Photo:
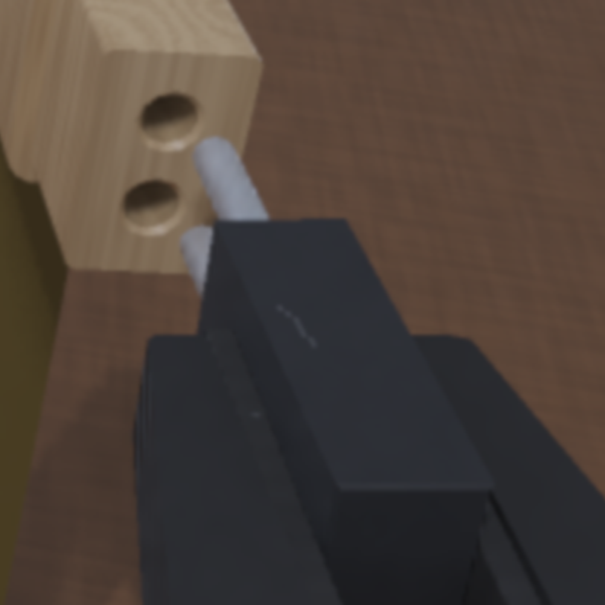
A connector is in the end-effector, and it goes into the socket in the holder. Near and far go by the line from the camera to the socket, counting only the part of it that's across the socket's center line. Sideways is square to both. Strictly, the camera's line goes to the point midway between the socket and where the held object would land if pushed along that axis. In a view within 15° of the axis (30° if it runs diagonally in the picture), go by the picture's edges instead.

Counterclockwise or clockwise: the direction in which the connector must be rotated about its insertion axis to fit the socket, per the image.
clockwise
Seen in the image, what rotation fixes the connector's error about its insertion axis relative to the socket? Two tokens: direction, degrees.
clockwise 3.5
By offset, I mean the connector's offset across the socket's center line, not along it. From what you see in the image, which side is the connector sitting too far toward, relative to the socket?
The right
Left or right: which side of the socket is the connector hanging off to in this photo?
right
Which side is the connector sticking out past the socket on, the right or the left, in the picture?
right
